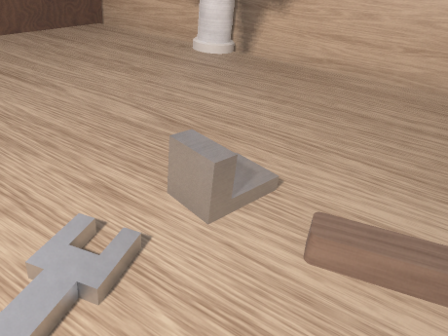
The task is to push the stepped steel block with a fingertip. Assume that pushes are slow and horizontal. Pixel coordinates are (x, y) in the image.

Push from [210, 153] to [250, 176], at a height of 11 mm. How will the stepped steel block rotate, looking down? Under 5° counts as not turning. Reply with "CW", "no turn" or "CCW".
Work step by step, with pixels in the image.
In the image, it goes mostly right.
The center of mass is at [214, 177]. Projected to the push's height, it's at [213, 185].
The push's line passes above the center of mass.
Pushing right, above the center of mass, turns it clockwise.
Answer: CW
